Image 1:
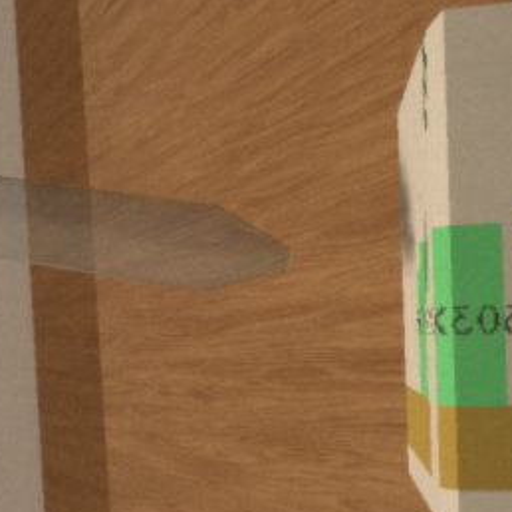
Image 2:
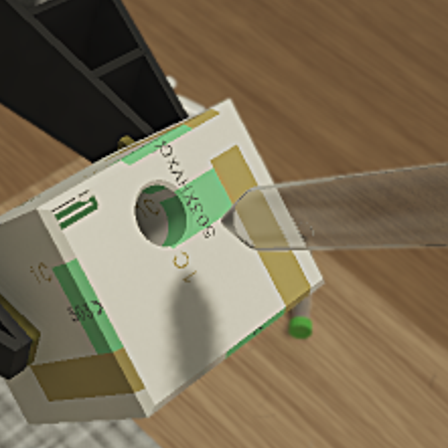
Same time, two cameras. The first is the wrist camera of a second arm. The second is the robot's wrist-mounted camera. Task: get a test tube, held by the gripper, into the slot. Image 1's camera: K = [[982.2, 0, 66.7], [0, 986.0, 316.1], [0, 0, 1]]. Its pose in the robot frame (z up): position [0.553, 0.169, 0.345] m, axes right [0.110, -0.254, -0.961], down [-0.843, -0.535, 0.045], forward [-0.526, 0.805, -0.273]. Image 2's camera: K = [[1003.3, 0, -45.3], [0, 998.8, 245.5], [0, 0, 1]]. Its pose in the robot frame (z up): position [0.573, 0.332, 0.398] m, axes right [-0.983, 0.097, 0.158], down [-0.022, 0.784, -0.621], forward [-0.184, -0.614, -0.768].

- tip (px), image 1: x=290, y=260
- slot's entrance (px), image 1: x=421, y=252
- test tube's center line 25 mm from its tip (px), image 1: x=58, y=226
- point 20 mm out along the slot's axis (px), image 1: x=205, y=261
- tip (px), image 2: x=227, y=221
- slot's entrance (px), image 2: x=163, y=214
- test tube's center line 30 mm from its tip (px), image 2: x=379, y=210
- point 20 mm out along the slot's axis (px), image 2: x=255, y=183
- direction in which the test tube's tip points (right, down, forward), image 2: [-0.32, 0.02, 0.95]
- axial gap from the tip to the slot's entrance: 12.0 mm
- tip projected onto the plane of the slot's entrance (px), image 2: x=175, y=237
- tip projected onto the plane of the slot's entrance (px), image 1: x=417, y=254
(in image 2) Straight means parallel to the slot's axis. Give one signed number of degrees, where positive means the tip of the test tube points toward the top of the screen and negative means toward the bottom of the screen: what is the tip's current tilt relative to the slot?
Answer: 7
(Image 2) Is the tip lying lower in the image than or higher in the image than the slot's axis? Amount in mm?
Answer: lower, 3.8 mm
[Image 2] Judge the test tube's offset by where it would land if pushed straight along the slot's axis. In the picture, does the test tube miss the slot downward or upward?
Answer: It misses downward in the picture.
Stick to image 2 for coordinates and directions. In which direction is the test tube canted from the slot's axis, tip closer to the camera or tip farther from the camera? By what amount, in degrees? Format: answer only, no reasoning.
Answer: farther, 10°
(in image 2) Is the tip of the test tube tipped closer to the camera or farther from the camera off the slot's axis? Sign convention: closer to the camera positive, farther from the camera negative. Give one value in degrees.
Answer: -10
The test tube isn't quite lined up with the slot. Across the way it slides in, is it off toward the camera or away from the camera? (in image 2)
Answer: away
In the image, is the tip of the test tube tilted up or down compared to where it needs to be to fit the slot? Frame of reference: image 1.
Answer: down
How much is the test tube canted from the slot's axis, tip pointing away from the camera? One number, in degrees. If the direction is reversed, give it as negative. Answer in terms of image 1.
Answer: -6
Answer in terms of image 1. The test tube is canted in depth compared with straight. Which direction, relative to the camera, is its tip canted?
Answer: Toward the camera
